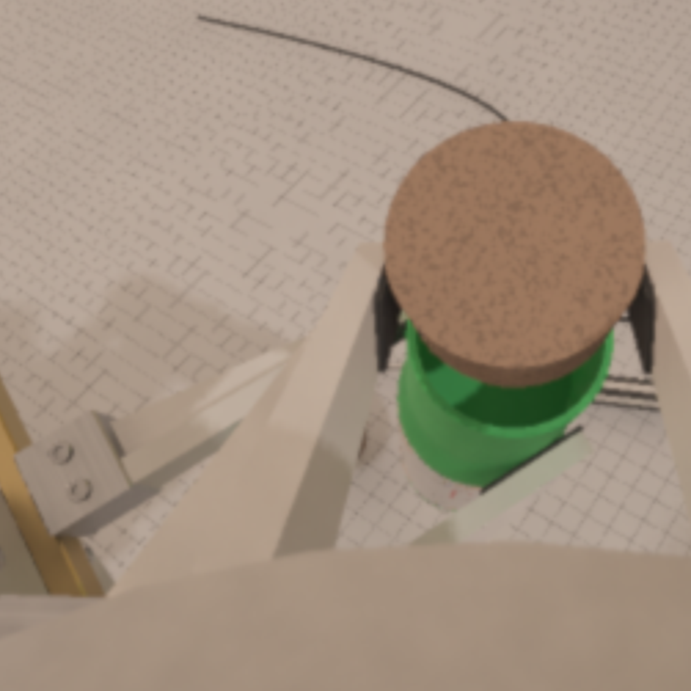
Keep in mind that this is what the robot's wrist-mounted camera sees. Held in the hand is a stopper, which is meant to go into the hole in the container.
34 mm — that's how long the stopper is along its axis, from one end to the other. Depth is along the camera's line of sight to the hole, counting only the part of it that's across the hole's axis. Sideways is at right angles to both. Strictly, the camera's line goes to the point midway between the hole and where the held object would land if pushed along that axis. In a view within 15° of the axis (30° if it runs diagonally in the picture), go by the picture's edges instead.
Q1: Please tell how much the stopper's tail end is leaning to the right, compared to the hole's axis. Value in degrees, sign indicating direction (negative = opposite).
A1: -6
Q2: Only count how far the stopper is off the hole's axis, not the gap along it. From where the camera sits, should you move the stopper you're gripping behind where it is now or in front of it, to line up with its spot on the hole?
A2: In front
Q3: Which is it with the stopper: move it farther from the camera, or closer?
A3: Move it closer to the camera, 2.2 mm.
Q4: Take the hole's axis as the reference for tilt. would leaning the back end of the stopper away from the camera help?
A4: yes
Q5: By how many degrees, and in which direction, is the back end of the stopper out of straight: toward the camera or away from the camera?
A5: 3°, toward the camera
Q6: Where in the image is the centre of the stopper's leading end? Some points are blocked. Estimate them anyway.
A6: (513,311)
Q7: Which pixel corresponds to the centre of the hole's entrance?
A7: (510,332)
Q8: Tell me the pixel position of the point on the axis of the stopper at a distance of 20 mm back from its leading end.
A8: (513,272)
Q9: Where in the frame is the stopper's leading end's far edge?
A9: (540,244)
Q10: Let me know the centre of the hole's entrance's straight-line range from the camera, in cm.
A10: 15.0 cm
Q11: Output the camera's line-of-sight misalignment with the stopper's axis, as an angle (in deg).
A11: 16
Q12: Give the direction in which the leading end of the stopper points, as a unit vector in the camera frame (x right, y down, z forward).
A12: [0.07, 0.33, 0.94]
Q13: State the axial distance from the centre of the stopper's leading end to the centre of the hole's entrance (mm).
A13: 4.1
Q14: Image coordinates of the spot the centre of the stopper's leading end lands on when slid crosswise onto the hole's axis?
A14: (513,325)
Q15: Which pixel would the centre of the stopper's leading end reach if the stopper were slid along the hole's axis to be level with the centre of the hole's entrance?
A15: (510,317)
